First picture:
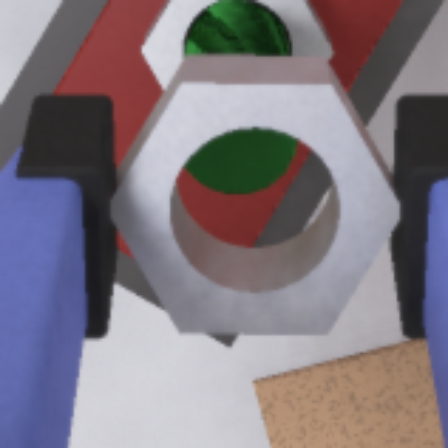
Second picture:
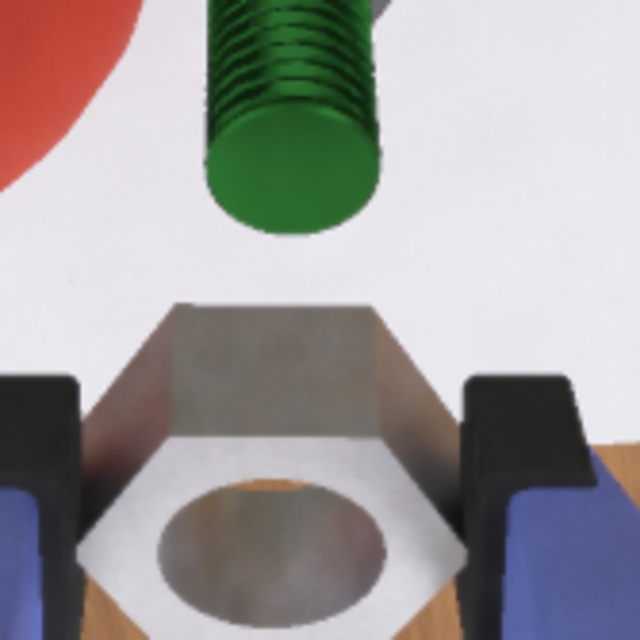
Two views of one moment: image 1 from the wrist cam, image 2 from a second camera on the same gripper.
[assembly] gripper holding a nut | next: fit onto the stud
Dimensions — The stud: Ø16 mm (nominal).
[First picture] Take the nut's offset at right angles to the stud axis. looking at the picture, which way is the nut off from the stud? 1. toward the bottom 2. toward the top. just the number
2
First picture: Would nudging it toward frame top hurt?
Yes
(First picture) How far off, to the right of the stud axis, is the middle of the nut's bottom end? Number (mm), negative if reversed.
2.0
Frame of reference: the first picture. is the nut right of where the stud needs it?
yes
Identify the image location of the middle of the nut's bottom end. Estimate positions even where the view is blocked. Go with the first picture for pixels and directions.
[254, 171]
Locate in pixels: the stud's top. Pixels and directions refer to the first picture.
[236, 135]
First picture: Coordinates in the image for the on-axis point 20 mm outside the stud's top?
[235, 182]
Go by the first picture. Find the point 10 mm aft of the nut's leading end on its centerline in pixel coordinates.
[254, 199]
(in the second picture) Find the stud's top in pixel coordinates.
[292, 174]
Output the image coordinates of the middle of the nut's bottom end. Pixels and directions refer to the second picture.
[270, 419]
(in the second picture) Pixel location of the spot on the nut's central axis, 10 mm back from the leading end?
[271, 518]
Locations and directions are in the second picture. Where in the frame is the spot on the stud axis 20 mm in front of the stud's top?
[296, 338]
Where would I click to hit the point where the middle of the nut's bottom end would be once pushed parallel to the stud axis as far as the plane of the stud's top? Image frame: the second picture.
[269, 199]
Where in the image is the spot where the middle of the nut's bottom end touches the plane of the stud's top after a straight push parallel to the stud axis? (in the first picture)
[252, 112]
